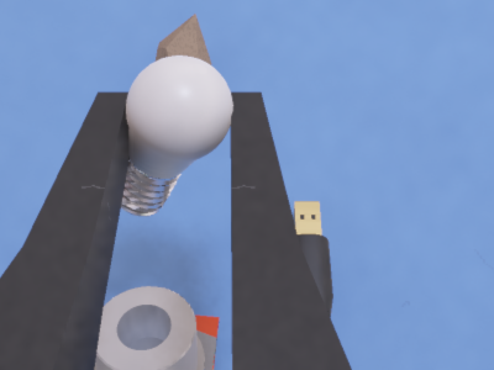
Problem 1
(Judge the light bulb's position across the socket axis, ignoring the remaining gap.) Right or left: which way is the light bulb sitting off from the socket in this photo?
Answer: right
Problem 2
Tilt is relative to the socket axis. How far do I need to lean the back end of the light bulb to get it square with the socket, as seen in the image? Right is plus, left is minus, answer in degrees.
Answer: -22°
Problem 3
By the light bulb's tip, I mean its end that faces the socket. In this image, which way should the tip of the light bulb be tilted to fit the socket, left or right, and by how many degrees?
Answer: Right, 22 degrees
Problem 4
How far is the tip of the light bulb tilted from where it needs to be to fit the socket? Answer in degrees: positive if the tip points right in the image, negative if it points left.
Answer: -22°
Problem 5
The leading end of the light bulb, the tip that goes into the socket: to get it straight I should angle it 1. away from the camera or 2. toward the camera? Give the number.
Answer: 2
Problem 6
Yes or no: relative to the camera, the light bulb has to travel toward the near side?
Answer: Yes
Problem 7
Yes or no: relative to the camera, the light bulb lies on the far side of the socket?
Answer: Yes
